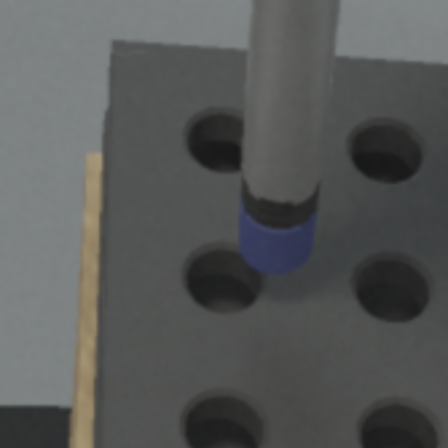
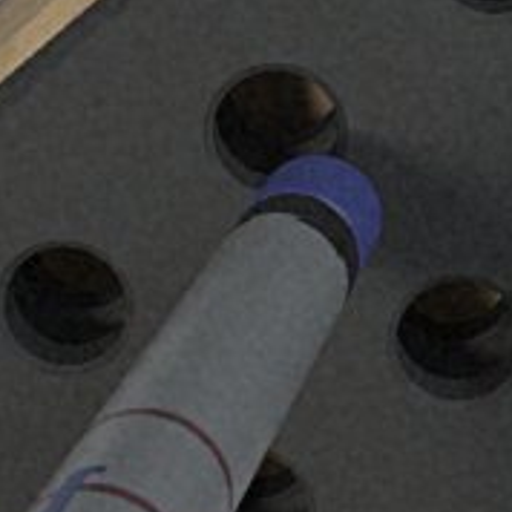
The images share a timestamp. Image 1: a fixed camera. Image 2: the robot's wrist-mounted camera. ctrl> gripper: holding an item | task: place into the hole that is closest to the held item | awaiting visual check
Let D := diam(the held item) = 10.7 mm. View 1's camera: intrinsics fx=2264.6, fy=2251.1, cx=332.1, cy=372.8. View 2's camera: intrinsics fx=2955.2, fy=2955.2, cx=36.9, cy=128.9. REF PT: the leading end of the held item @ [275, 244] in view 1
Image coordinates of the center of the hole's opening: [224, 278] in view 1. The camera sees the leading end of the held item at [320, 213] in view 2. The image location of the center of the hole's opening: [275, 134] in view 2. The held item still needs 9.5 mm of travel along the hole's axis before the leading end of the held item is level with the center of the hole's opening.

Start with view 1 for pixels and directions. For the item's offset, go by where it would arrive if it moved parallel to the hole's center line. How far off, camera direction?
1 mm too far from the camera.
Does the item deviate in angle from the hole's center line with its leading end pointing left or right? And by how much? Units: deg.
Right, 4 degrees
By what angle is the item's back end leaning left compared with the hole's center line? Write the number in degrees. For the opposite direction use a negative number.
4
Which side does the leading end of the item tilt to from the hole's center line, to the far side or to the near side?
Far side
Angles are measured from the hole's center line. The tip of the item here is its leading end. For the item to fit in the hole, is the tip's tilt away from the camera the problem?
Yes
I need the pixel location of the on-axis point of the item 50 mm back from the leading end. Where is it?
[291, 54]
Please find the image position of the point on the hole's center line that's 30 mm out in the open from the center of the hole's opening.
[247, 158]
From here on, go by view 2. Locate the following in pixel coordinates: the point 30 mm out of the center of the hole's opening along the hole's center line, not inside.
[262, 219]
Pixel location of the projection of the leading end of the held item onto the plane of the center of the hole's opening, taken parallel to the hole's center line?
[322, 187]
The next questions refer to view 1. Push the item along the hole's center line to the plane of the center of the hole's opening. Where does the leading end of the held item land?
[267, 280]
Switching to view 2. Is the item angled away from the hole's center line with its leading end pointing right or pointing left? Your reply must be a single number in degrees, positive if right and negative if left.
8
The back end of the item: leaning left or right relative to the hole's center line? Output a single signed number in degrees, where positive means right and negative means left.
-8
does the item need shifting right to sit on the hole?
no
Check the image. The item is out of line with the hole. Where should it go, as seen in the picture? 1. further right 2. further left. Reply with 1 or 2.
2
